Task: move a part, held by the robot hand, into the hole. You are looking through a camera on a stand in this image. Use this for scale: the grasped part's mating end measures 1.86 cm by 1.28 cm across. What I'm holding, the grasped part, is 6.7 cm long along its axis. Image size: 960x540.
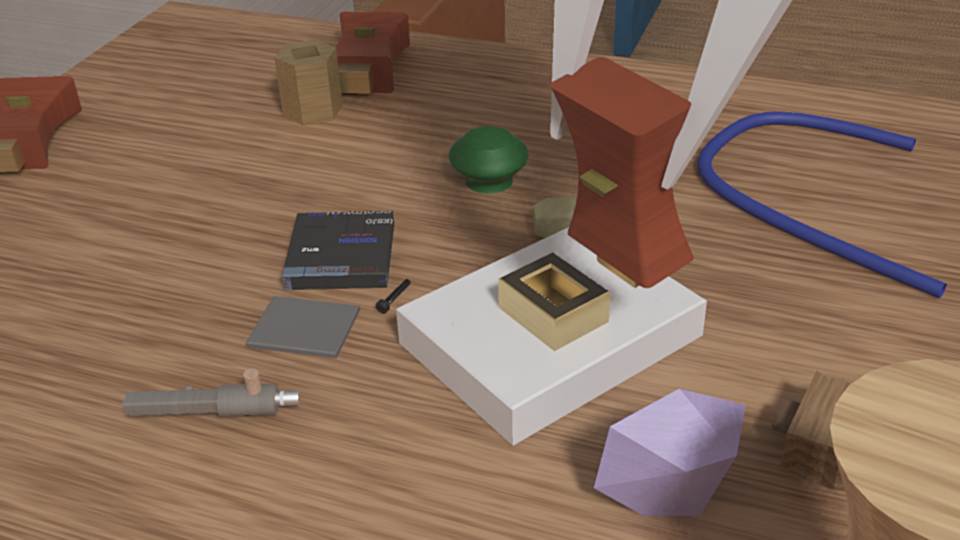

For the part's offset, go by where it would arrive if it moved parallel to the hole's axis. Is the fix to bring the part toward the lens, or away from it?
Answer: Away from the lens, 20.5 mm.

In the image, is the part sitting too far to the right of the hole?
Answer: Yes

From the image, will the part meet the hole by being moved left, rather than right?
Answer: Yes

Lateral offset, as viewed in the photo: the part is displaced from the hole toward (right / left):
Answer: Right

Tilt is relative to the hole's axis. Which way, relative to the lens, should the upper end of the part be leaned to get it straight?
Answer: Away from the lens

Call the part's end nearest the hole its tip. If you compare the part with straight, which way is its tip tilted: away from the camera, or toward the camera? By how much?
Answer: Away from the camera, 6 degrees

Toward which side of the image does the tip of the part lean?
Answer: Right

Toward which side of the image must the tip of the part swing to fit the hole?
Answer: Left

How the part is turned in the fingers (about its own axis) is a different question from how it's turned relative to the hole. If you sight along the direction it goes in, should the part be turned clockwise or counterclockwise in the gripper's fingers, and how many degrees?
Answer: Counterclockwise, 17 degrees
